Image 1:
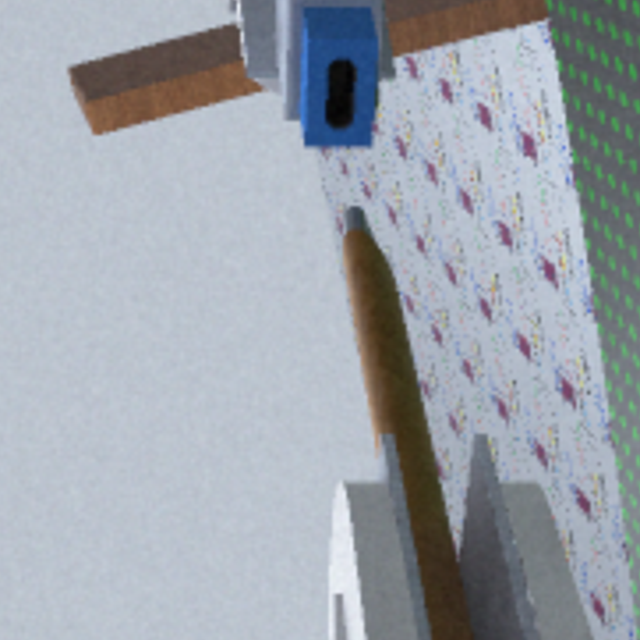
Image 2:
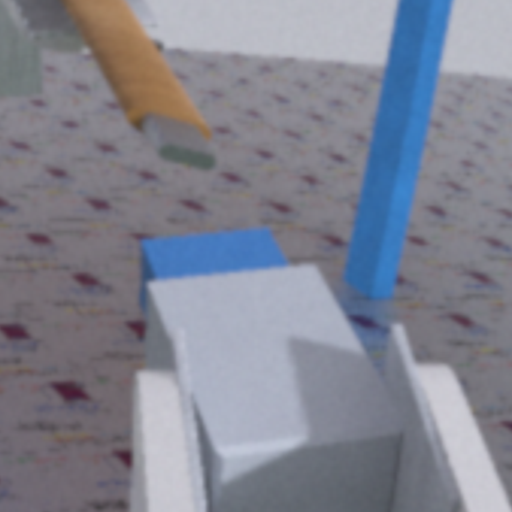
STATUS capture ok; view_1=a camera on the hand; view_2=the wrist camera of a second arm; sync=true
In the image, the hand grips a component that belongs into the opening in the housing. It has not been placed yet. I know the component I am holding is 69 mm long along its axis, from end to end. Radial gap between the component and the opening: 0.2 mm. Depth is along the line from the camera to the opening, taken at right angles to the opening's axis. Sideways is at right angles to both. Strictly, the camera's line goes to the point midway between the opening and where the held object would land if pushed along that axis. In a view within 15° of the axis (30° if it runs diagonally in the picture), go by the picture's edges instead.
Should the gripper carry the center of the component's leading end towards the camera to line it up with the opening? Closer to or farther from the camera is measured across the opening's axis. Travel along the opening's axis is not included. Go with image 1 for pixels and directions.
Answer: Yes
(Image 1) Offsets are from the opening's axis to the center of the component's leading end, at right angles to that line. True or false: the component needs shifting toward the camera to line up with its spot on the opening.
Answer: True
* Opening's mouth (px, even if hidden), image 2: [203, 265]
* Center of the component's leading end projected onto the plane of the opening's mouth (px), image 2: [243, 265]
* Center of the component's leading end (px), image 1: [362, 237]
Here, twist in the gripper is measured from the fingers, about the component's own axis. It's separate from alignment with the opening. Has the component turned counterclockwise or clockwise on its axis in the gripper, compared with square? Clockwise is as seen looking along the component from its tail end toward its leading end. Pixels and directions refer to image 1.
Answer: Counterclockwise
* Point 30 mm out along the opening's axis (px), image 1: [368, 239]
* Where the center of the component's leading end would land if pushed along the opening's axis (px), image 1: [343, 129]
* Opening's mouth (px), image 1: [340, 94]
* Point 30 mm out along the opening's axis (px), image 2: [137, 127]
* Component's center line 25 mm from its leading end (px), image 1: [392, 384]
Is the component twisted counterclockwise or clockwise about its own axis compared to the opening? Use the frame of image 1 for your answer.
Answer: Counterclockwise
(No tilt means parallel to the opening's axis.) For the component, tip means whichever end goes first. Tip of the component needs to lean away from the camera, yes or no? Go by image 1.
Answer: No
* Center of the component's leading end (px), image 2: [188, 157]
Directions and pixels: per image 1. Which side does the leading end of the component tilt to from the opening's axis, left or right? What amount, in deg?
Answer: 1 degree left
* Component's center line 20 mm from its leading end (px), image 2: [143, 82]
